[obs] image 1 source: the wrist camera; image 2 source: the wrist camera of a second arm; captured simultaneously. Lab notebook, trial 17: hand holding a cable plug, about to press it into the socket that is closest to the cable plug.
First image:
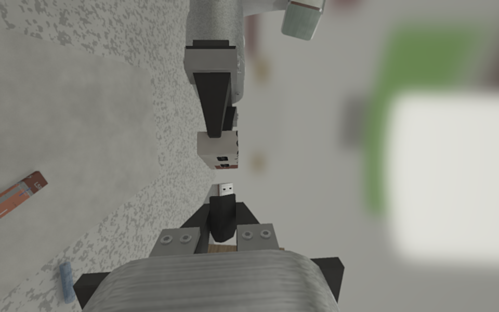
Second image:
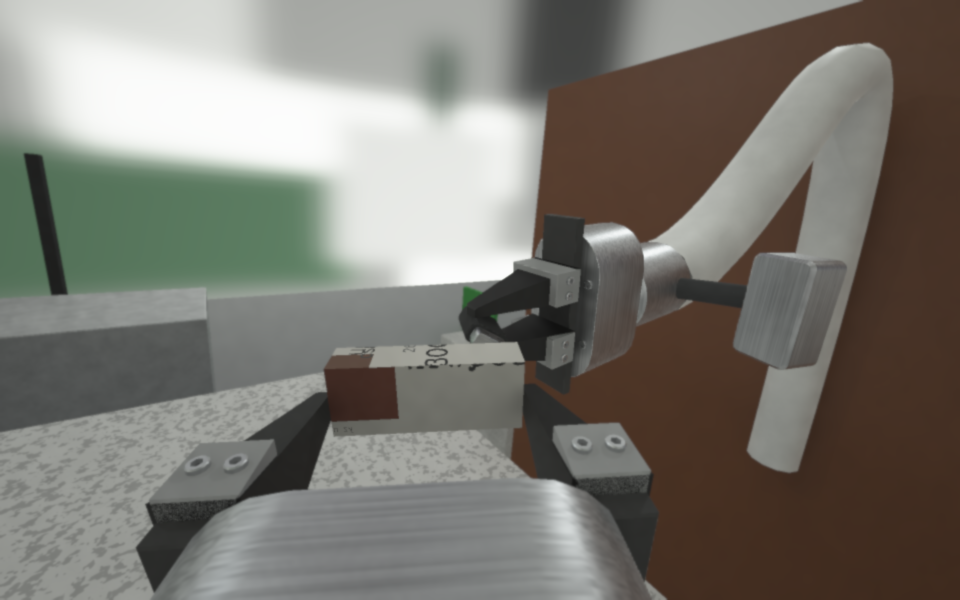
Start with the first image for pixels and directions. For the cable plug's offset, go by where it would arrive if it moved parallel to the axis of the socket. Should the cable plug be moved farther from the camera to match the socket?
Yes

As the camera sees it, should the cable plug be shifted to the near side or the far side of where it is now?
the far side

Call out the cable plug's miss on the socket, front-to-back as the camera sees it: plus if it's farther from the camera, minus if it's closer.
-8 mm

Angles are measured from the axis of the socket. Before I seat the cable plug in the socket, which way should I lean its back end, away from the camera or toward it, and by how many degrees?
Toward the camera, by 6 degrees.

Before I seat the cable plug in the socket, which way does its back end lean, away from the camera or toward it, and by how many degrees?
Away from the camera, by 6 degrees.

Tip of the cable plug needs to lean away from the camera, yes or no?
Yes
